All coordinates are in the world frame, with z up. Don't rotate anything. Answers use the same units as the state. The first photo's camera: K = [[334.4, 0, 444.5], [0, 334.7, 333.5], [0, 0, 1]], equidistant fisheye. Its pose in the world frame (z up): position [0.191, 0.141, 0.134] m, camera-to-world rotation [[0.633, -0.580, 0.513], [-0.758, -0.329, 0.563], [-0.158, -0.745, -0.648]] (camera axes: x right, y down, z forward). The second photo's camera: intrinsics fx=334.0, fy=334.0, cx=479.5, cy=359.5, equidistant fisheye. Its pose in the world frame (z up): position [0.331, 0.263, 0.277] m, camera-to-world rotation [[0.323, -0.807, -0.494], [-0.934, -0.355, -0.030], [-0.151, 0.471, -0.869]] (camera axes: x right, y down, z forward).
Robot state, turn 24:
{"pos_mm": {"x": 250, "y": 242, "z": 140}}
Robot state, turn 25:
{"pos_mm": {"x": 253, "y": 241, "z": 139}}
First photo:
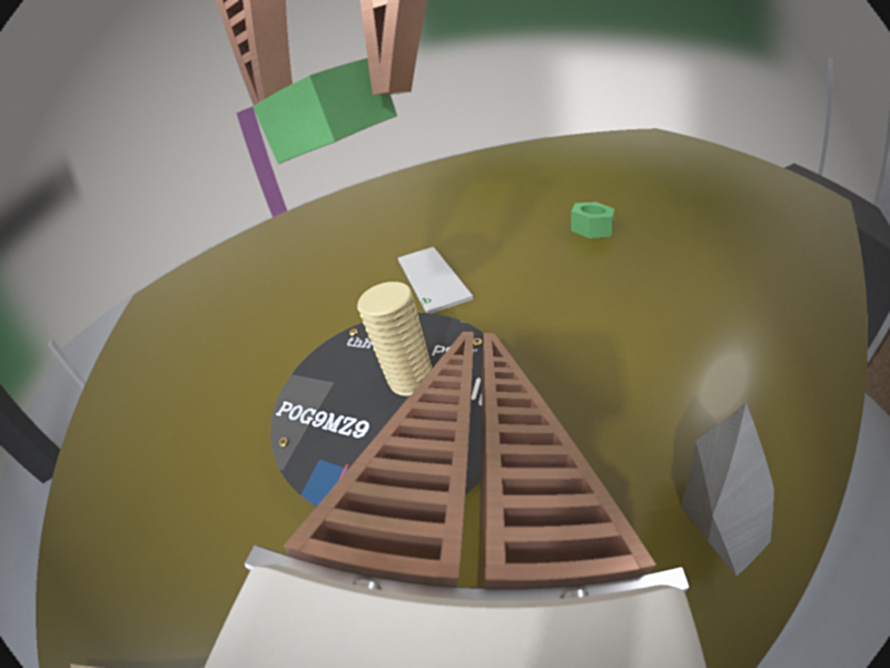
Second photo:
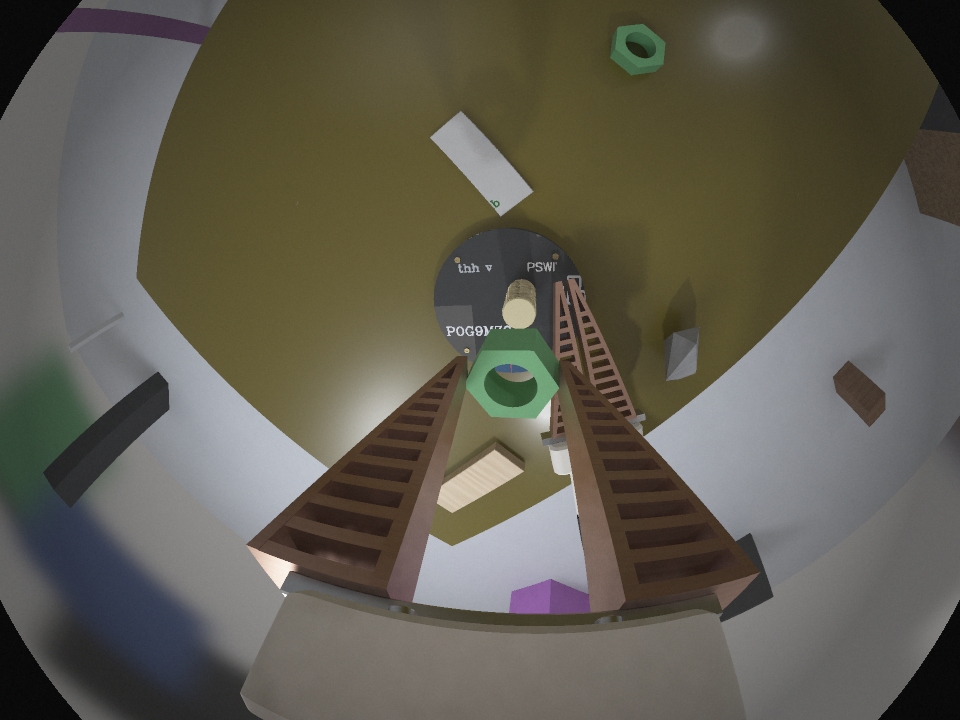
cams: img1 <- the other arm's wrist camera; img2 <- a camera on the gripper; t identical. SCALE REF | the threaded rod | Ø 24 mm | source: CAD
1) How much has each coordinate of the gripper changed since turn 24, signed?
{"x": 3, "y": -1, "z": -1}
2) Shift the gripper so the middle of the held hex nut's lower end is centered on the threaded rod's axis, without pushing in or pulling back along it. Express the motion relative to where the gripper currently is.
{"x": 1, "y": 2, "z": 0}
